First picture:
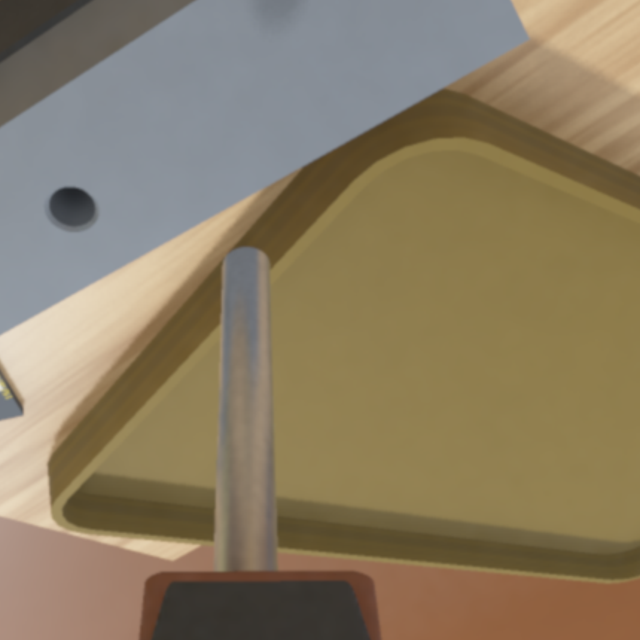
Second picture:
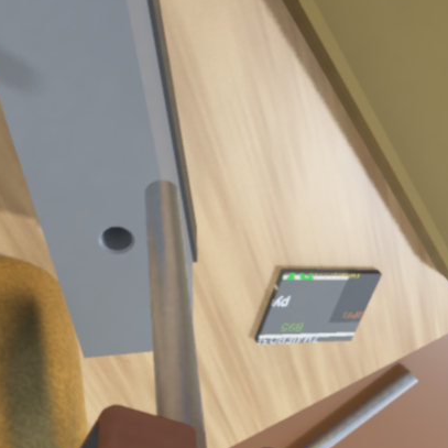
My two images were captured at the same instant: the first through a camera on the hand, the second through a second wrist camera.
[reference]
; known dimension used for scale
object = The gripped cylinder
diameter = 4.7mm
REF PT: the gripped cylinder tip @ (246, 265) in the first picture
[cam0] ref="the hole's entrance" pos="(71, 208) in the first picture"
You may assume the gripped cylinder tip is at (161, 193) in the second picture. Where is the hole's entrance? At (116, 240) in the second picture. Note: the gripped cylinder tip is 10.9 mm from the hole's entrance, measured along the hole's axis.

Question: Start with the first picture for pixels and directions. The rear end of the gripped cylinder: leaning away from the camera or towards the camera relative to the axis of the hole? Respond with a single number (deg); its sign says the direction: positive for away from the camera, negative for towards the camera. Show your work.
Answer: Tip at (246, 265)
30 mm back along its center line: (245, 514)
If it were straight, that would be at (249, 492)
The difference has a component of 24.2 px away from the camera
At about 9.24 px/mm, that's 24.2 / 9.24 = 2.6 mm
Its rear end leans asin(2.6 / 30) = 5° that way, so its tip points towards the camera
So: 5

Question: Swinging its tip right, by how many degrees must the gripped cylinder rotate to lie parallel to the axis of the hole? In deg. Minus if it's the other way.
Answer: 0

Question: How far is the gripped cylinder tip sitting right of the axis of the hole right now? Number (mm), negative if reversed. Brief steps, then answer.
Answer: Tip at (246, 265), hole at (71, 208)
Gap along the axis ≈ 10.9 mm
Pushed straight in, it lands at (245, 209)
Its miss has a component of 172.6 px right
Scale that way ≈ 9.33 px/mm
Offset = 172.6 / 9.33 = 18.5 mm
So: 18.5
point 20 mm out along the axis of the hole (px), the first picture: (42, 321)
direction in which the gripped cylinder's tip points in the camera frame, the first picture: [0.01, -0.67, 0.75]
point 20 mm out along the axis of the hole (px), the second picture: (105, 330)
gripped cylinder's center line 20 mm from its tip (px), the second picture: (170, 300)
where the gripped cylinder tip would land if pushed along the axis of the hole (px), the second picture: (163, 151)

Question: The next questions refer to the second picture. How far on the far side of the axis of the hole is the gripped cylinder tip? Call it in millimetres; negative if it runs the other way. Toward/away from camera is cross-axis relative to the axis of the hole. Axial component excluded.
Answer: -17.7
